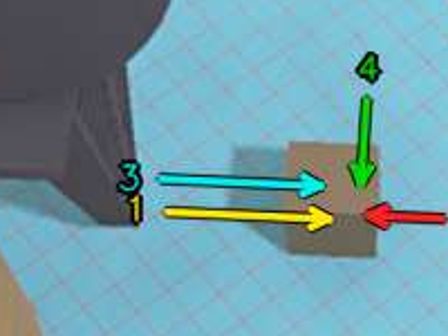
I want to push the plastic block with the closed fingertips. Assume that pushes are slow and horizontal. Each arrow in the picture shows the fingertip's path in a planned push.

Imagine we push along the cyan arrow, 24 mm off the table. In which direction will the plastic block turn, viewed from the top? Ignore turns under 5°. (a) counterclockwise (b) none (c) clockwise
b
